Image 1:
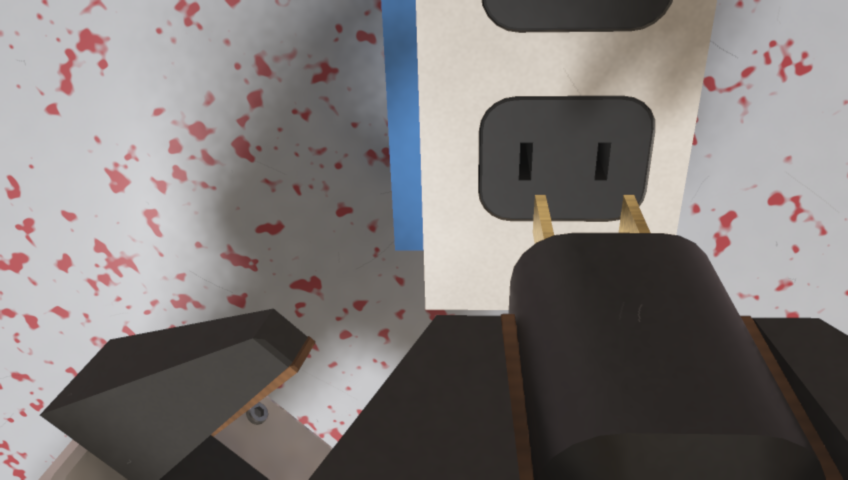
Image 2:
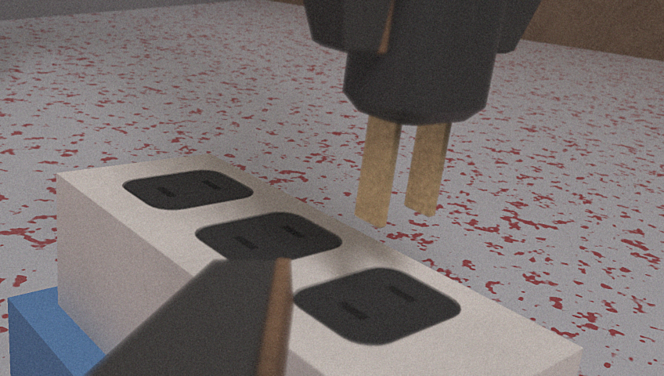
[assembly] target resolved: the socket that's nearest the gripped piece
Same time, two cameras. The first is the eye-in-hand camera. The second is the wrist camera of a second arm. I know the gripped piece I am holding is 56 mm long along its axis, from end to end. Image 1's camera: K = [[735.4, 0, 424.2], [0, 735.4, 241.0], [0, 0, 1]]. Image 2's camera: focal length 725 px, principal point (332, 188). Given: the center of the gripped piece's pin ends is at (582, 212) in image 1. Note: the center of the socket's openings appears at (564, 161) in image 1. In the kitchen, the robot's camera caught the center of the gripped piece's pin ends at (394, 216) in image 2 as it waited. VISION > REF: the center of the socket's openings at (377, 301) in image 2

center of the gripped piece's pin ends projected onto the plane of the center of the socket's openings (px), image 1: (568, 163)

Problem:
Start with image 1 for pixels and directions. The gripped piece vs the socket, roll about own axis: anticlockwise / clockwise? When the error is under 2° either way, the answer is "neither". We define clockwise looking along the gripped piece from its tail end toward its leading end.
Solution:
neither
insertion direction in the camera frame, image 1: [0.05, -0.52, 0.85]
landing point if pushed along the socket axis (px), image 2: (382, 301)
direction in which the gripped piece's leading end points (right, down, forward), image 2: [-0.13, 0.94, 0.32]
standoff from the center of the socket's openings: 16.9 mm

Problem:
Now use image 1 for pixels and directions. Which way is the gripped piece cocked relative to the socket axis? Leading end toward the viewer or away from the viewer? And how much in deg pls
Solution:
0°

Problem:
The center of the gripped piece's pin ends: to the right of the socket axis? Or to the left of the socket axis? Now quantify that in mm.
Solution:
0.7 mm right

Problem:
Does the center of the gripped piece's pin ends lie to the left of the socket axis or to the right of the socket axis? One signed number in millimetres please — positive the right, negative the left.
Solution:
0.7

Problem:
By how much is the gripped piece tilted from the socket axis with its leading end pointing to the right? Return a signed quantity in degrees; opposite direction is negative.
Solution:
-1

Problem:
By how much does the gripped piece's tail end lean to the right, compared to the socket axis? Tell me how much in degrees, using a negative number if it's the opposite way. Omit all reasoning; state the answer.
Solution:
1

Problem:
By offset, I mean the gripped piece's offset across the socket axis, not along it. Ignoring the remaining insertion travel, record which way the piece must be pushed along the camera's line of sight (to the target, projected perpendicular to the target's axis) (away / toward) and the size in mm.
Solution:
Toward, 0.6 mm

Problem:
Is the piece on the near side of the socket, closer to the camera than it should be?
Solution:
No
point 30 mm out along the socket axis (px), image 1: (588, 258)
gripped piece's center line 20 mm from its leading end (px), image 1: (605, 291)

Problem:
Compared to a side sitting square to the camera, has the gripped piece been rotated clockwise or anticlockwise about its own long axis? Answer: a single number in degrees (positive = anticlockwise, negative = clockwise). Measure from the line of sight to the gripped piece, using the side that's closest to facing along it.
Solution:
-20
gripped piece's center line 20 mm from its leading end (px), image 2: (413, 106)

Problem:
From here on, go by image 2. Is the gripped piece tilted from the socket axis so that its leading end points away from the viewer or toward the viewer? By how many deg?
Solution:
1° toward

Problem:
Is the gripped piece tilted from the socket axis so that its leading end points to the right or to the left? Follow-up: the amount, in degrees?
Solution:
1° left
